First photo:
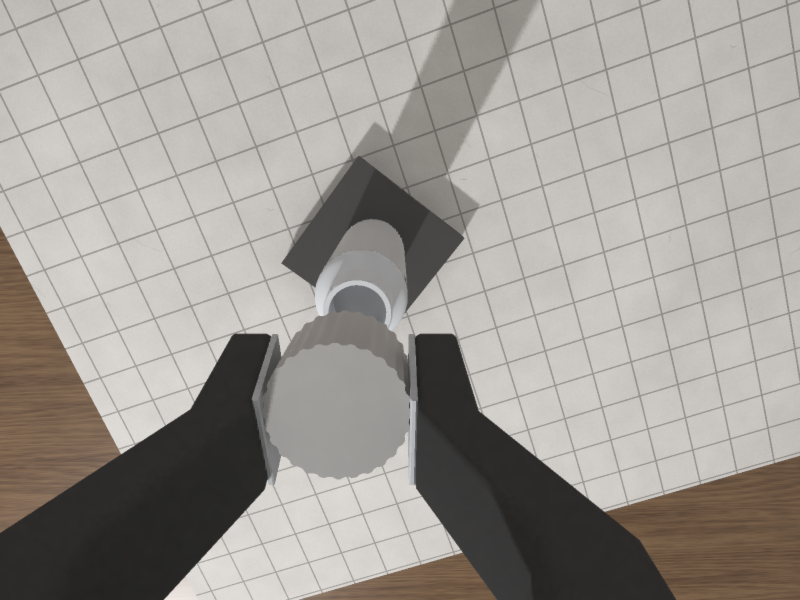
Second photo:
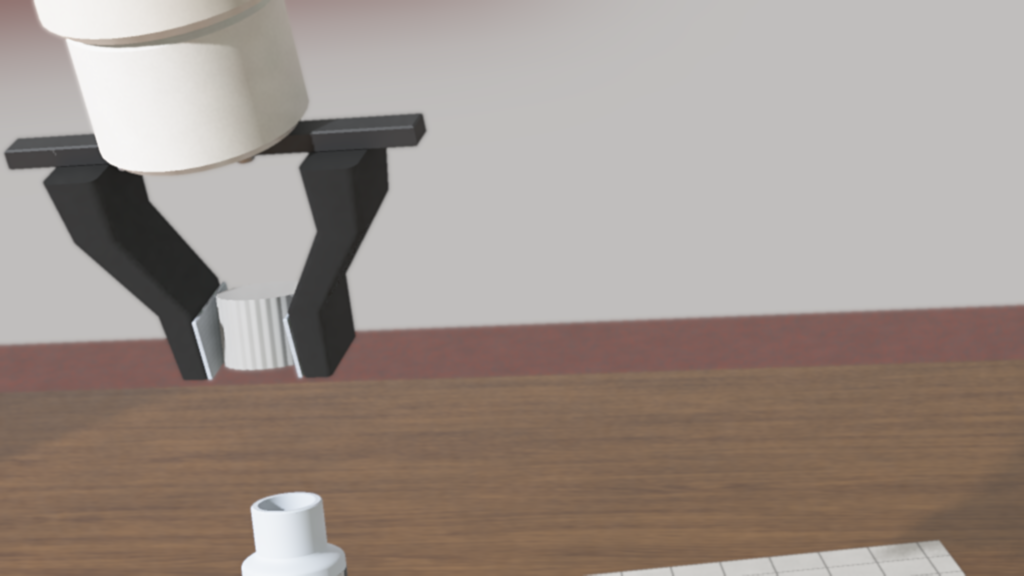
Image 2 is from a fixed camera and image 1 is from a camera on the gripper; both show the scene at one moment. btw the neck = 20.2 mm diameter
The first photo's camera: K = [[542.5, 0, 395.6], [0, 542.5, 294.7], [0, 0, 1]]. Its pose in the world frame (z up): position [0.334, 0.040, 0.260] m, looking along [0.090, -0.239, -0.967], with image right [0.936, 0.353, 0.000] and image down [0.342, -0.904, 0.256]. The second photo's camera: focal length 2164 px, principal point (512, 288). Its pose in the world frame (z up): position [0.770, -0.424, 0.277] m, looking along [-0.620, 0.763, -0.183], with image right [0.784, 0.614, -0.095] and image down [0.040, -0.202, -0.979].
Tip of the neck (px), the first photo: (357, 313)
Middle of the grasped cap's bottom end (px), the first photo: (346, 370)
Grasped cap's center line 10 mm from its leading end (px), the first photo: (341, 390)
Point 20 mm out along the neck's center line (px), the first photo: (351, 336)
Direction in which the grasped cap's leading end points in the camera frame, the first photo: [0.00, -0.26, 0.97]
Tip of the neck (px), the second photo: (286, 502)
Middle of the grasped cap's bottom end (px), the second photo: (271, 358)
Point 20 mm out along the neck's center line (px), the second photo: (278, 434)
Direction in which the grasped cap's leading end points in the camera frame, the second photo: [0.09, 0.98, 0.18]
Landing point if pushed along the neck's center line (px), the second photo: (288, 502)
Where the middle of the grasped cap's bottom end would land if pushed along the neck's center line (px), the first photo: (359, 313)

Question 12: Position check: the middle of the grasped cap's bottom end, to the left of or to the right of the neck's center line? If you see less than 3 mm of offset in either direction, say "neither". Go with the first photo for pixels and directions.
neither
